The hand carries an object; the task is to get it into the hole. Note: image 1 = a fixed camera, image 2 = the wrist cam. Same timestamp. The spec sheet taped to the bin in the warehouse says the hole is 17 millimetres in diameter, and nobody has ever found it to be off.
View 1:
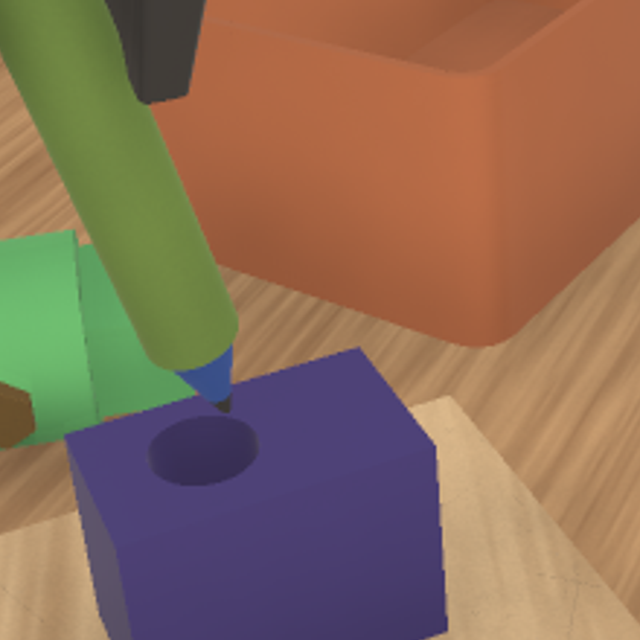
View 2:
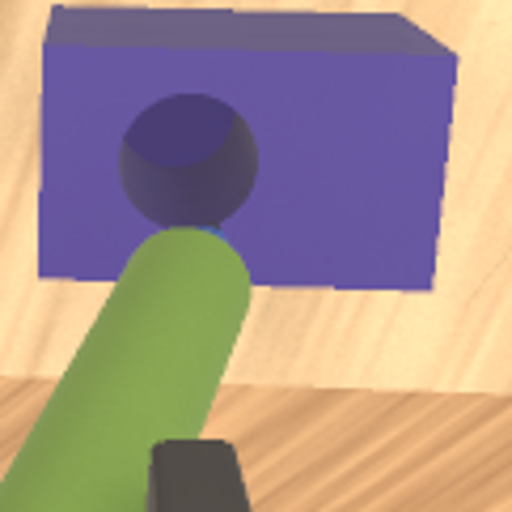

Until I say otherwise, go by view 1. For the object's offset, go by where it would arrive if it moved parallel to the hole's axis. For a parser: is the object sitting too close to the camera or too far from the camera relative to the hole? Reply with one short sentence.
It is too close to the camera.
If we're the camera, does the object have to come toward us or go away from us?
away from us
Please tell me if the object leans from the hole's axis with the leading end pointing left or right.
Right
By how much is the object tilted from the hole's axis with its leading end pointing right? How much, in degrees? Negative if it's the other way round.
+11.6
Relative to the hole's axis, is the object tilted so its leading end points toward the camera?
No
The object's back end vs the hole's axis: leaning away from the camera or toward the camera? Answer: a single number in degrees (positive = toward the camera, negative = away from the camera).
+10.8
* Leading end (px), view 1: [226, 410]
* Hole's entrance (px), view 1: [203, 449]
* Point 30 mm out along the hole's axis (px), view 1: [178, 280]
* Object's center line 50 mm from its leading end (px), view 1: [110, 155]
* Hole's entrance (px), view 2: [188, 163]
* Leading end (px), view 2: [215, 229]
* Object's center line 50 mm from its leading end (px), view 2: [113, 443]
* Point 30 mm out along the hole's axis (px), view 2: [203, 229]
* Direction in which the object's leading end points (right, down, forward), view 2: [0.29, -0.43, 0.86]
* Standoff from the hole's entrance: 10 mm
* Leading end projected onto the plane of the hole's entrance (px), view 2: [210, 207]
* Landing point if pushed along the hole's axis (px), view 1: [233, 464]
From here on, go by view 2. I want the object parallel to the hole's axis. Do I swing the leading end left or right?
Left
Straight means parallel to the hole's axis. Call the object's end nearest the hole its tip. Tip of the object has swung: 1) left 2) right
2
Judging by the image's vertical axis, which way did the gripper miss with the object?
Down
